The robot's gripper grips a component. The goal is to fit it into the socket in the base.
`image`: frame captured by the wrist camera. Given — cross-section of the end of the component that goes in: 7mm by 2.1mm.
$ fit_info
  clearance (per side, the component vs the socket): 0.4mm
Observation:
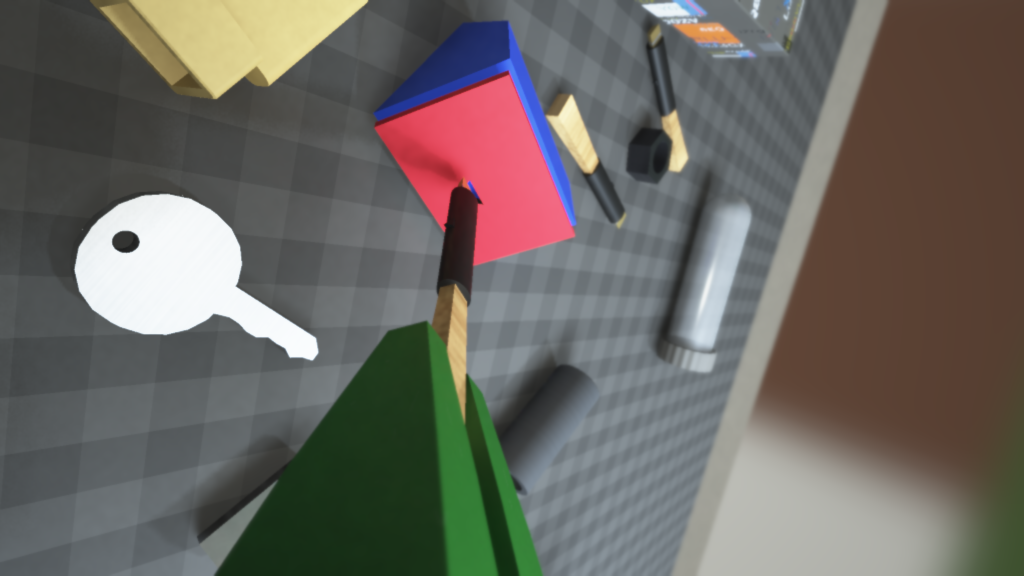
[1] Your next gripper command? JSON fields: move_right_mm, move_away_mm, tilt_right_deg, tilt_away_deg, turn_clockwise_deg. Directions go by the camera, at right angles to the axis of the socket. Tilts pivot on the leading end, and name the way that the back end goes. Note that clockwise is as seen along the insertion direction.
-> {"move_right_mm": 1.5, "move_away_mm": 3.9, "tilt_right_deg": 2, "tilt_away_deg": 5, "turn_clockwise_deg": 0}
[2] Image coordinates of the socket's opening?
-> [471, 194]
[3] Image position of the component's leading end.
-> [465, 188]
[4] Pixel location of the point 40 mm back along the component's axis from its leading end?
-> [452, 307]
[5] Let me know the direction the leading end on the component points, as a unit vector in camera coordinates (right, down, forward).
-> [0.01, -0.72, 0.70]
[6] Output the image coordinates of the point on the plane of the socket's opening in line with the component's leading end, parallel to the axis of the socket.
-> [466, 181]
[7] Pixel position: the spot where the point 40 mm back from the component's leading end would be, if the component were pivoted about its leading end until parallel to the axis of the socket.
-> [459, 318]
